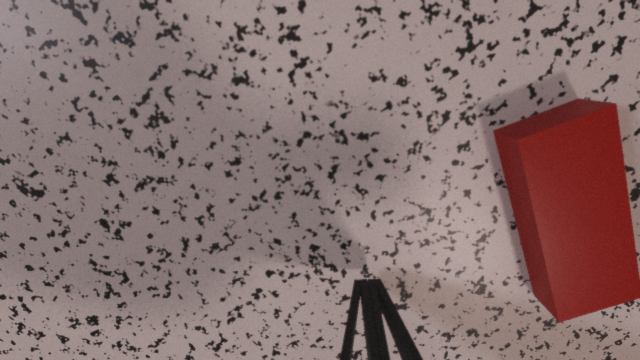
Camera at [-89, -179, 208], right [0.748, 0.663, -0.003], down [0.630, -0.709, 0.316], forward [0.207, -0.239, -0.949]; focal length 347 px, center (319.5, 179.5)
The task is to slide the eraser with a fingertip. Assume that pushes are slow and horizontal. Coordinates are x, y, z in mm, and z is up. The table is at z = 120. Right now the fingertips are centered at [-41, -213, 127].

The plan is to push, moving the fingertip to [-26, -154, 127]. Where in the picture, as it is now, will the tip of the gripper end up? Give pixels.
[581, 163]

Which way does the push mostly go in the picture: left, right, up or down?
right

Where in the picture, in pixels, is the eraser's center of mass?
[568, 214]

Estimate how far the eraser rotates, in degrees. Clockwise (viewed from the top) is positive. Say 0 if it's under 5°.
36

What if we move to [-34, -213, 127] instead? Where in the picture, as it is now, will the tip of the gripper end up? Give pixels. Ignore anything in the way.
[385, 299]

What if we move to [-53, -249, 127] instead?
[253, 339]

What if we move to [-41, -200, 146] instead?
[420, 302]
